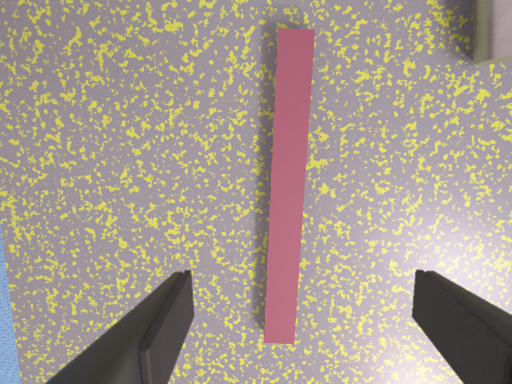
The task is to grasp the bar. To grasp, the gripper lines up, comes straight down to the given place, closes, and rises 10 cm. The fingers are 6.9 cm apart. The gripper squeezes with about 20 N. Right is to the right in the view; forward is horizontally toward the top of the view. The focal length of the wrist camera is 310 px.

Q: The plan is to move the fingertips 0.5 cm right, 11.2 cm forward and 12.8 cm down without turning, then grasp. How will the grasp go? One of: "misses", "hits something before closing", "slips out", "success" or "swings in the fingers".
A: success

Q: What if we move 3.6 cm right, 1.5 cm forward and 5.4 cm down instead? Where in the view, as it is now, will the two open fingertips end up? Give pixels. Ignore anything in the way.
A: (293, 207) and (441, 205)

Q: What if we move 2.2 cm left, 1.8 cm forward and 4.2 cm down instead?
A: (165, 205) and (322, 203)

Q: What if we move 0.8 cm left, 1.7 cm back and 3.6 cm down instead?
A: (195, 286) and (351, 286)

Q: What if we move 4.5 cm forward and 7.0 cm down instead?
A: (221, 142) and (357, 139)

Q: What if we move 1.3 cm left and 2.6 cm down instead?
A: (176, 259) and (349, 258)

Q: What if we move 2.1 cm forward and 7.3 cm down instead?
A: (223, 187) and (353, 185)

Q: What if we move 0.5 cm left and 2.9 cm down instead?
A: (198, 257) and (368, 256)

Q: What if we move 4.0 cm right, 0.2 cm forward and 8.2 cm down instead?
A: (296, 218) and (419, 217)
